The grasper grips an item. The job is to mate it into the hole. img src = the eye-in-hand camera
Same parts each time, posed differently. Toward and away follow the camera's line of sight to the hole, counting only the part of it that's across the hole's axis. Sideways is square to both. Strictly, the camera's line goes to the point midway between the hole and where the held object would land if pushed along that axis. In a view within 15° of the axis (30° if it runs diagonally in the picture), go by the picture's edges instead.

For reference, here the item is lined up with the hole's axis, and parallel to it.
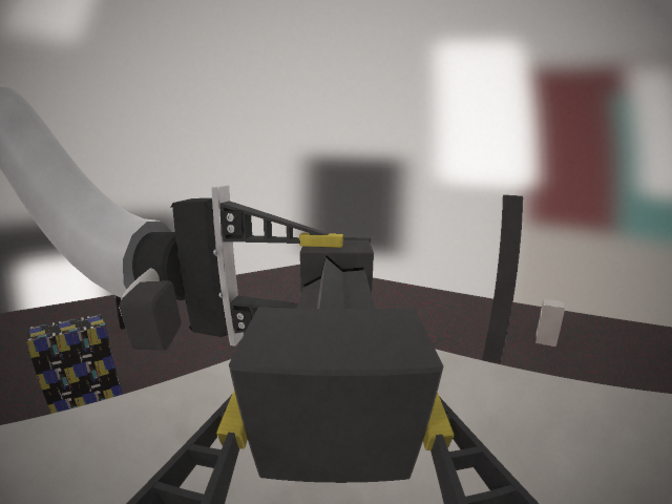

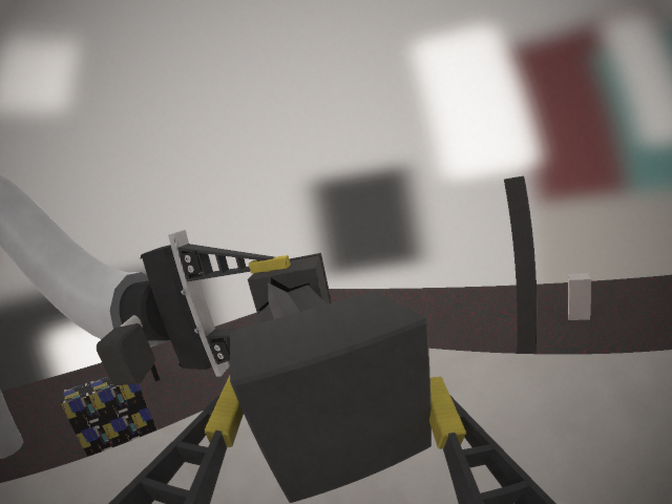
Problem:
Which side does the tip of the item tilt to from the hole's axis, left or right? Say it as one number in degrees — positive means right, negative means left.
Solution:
-16.0

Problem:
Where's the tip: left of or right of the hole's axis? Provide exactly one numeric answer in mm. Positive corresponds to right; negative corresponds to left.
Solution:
-0.1

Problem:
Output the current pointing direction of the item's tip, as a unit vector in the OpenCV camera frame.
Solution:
[-0.32, -0.14, 0.94]

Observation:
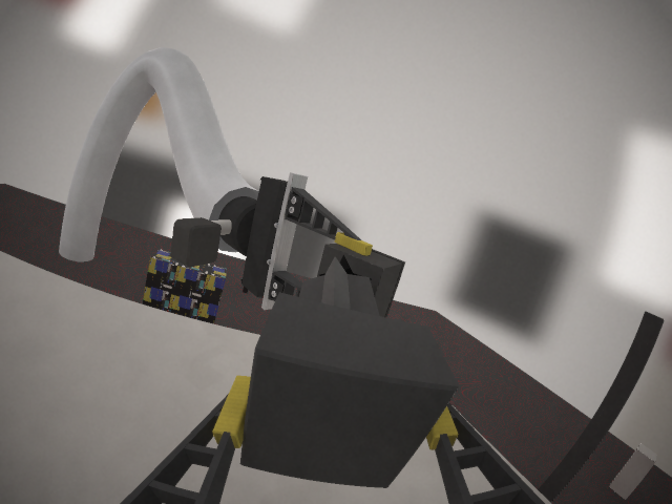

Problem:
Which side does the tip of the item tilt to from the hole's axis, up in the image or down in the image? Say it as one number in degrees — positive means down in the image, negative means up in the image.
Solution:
-22.1

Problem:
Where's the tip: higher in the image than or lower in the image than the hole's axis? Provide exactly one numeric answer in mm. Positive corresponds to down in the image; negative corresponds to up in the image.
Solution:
-0.1

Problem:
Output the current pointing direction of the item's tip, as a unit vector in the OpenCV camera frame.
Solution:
[0.01, -0.30, 0.95]

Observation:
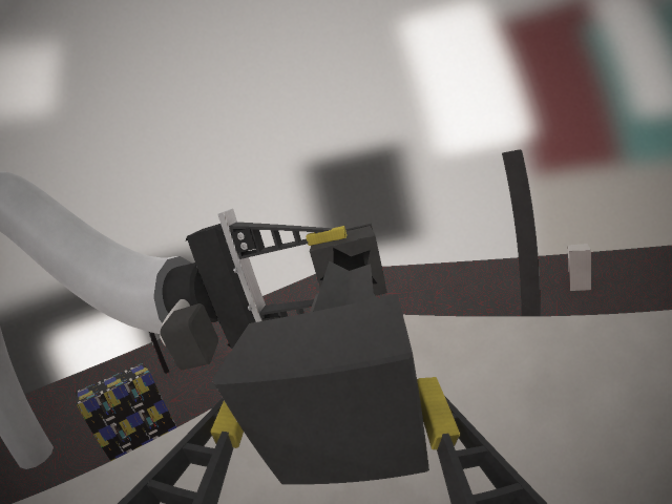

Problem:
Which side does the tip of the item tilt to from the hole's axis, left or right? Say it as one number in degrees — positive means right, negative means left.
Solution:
4.2

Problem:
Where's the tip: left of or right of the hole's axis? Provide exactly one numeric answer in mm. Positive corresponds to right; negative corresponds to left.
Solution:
-2.1

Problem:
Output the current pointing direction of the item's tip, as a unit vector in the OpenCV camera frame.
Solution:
[0.08, -0.30, 0.95]

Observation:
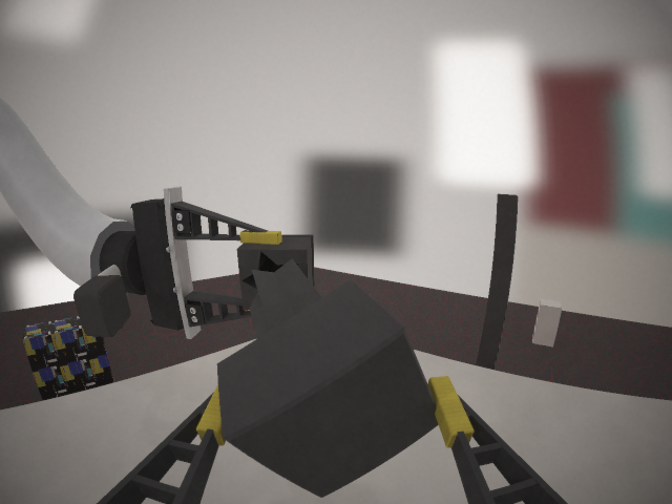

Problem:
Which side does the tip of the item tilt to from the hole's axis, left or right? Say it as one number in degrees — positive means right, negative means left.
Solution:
-19.1

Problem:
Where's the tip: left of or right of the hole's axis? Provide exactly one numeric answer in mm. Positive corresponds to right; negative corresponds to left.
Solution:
5.5

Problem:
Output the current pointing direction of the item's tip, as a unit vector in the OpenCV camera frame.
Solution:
[-0.35, -0.30, 0.89]

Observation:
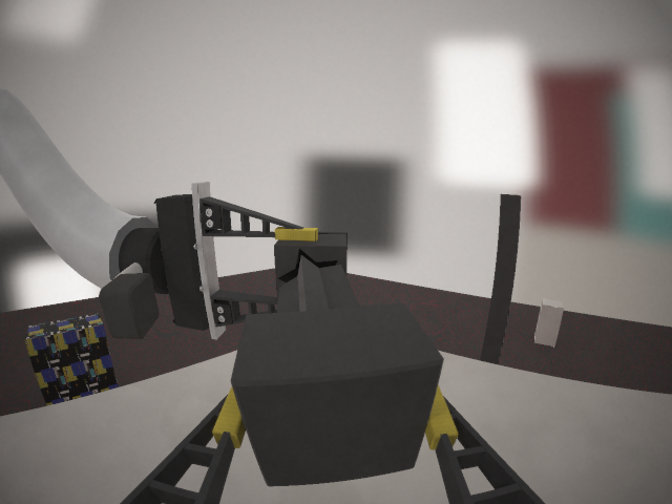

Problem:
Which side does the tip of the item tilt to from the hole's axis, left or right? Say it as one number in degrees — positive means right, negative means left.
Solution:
-8.3

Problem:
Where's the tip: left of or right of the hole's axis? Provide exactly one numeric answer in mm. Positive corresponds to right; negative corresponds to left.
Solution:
2.9

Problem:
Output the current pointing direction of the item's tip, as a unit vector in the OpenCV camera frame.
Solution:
[-0.13, -0.32, 0.94]

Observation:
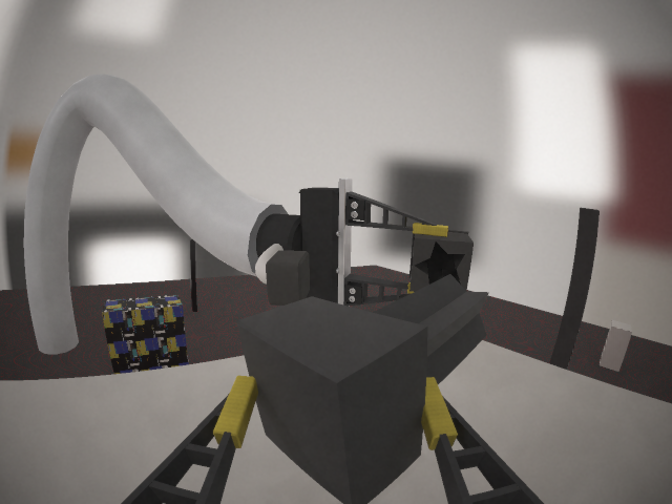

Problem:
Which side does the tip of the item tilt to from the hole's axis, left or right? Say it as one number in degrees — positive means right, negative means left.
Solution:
30.3

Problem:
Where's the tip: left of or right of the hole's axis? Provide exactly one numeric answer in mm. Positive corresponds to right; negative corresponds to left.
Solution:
5.8

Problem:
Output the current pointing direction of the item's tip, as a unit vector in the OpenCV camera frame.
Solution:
[0.75, -0.19, 0.64]

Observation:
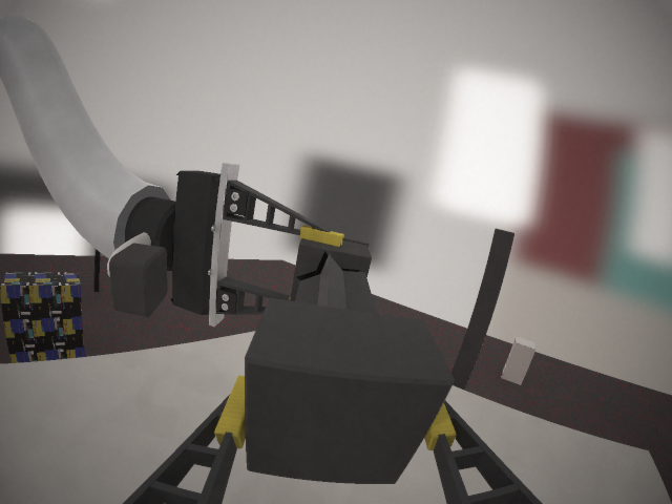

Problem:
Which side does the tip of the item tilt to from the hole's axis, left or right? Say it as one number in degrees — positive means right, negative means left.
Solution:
-0.8

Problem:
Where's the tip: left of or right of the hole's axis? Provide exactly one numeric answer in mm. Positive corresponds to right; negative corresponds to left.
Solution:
3.3

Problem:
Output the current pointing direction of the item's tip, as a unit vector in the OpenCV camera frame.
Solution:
[-0.01, -0.31, 0.95]
